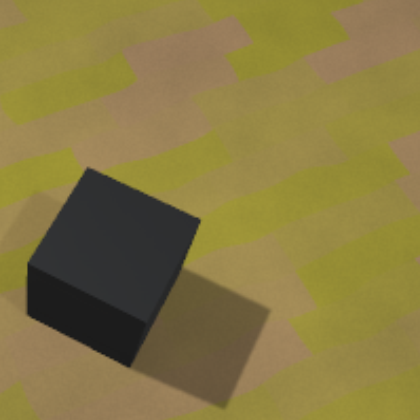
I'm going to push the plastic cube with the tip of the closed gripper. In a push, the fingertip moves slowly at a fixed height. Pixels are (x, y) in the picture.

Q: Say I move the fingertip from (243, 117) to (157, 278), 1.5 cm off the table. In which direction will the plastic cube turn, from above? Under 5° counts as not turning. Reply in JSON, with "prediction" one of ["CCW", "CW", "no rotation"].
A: {"prediction": "CW"}
